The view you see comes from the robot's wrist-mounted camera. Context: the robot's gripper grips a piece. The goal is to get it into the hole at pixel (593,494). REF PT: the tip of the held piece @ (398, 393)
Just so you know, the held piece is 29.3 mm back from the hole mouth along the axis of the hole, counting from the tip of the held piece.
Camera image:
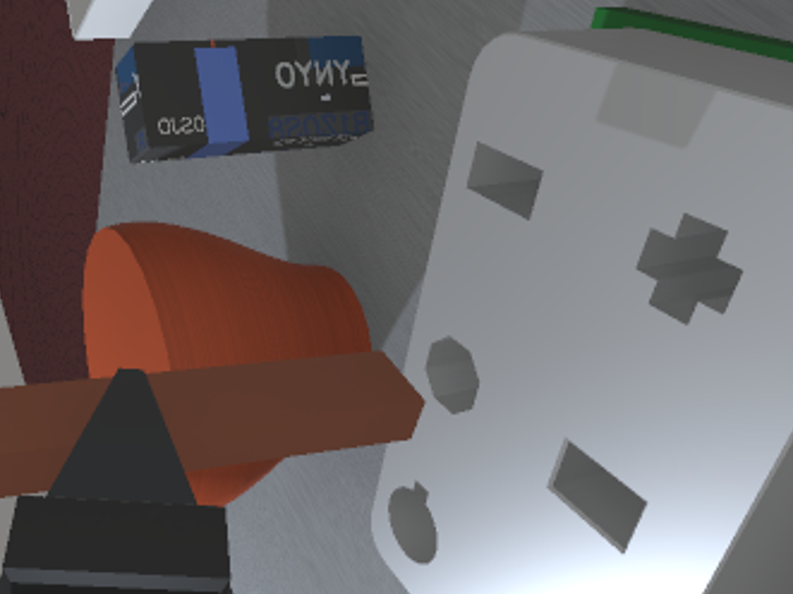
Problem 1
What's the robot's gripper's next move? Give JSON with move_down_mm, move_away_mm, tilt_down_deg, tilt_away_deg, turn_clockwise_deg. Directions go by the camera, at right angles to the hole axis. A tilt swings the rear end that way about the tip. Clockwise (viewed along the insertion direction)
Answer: {"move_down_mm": 27.3, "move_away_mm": -8.1, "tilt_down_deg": 5, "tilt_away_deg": 0, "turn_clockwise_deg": -5}
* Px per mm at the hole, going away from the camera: 4.0
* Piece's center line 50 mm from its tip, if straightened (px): (156, 446)
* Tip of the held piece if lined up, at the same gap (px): (469, 531)
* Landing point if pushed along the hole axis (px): (516, 367)
